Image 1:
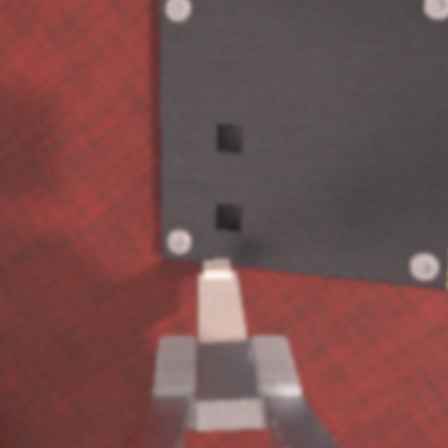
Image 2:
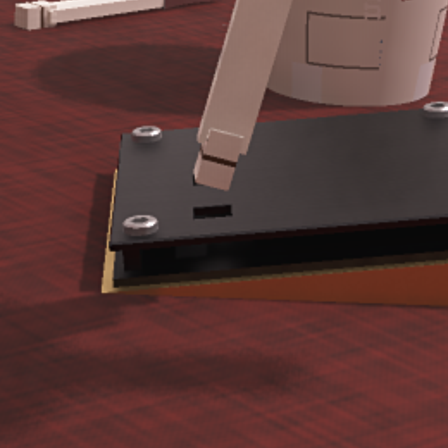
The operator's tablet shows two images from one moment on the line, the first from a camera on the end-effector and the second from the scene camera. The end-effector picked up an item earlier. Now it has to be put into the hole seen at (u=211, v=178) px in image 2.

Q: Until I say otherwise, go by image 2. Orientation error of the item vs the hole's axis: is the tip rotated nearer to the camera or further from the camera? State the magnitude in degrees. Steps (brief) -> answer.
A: If it were straight, the item would be seen about 73° from end-on
It's seen about 74° from end-on
Its back end leans 74 - 73 = 1° further from the camera, so its tip points nearer to the camera
So: 1° nearer
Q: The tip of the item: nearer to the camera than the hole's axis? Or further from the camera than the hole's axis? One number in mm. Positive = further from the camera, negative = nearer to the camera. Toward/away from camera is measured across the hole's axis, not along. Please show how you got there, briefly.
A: Image 2: tip at (210, 181), hole at (211, 178)
Image 1: tip at (217, 272), hole at (228, 139)
Let g be the gap along the axis, d the offset away from image 2's camera, and s the offset to the right in image 2
s ≈ -0.1 mm
In image 2 it looks -0.5 mm out along the axis: 0.95 g + 0.3 d = -0.5
In image 1 it looks 28.0 mm across the axis (down is positive): -0.92 d + 0.39 s = 28.0
Solving: g = 9.1 mm, d = -30.5 mm
So: -30.5
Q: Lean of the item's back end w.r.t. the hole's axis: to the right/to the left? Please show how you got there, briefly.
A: Tip at (210, 181)
30 mm back along its center line: (260, 13)
If it were straight, that would be at (195, 8)
The difference has a component of 64.5 px to the right
At about 6.07 px/mm, that's 64.5 / 6.07 = 10.6 mm
Its back end leans asin(10.6 / 30) = 21° that way, so its tip points to the left
So: right
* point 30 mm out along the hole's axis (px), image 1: (182, 158)
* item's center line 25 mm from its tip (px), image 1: (220, 309)
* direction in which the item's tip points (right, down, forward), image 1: [0.00, -0.17, 0.98]
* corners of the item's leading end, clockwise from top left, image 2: (193, 172), (225, 180), (228, 191), (195, 182)
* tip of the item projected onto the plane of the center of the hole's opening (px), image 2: (215, 231)
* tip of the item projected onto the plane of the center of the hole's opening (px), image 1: (229, 261)
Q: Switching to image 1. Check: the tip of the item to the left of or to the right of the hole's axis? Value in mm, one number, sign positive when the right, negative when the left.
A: 0.4
